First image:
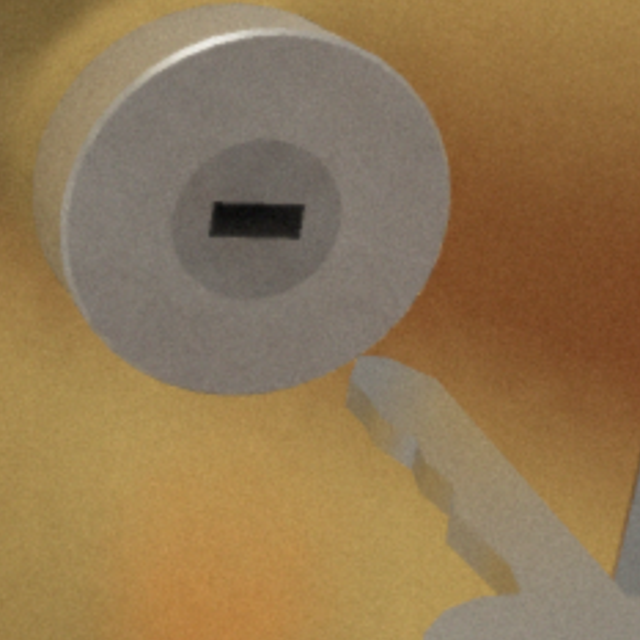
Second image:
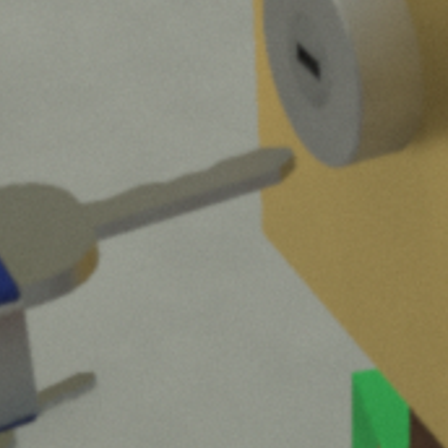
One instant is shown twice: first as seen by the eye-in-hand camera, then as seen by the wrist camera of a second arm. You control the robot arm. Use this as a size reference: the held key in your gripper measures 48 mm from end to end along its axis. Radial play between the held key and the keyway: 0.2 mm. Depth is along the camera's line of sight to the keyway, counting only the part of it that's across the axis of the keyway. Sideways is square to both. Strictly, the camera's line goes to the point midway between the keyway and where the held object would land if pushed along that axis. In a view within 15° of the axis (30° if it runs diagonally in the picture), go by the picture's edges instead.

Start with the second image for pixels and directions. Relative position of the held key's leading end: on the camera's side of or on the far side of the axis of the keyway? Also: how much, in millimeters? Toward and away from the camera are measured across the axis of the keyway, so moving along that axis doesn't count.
Camera's side, 1 mm
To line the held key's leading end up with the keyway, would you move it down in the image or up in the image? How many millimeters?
Up, 11 mm
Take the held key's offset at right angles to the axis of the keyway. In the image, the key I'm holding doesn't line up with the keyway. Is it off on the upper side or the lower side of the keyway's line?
lower
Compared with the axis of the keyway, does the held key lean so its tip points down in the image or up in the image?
Up
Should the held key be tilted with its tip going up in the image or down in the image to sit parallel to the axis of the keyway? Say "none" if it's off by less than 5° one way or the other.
none
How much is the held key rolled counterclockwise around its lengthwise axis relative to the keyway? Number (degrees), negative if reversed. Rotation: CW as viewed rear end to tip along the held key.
2
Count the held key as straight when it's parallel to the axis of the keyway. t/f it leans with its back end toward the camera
false
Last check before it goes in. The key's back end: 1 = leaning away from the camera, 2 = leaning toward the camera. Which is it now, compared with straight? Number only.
1
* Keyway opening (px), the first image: (256, 220)
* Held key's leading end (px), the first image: (369, 370)
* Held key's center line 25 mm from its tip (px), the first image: (556, 602)
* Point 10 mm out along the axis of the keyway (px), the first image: (315, 273)
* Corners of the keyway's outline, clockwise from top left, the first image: (213, 201), (305, 204), (299, 239), (208, 236)
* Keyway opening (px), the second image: (308, 61)
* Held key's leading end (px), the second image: (292, 157)
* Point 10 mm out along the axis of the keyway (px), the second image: (234, 79)
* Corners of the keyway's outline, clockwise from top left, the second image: (296, 40), (320, 62), (320, 81), (297, 59)
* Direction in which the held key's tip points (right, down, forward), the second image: [0.89, -0.29, 0.35]
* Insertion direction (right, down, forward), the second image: [0.87, -0.25, 0.42]
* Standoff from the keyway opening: 6 mm
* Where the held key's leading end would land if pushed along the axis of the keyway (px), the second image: (334, 146)
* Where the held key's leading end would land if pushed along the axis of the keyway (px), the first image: (334, 335)
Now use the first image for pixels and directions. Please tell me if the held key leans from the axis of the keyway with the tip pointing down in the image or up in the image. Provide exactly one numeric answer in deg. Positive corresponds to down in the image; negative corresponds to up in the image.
-4
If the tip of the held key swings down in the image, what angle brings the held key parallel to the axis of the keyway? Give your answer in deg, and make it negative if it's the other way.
4
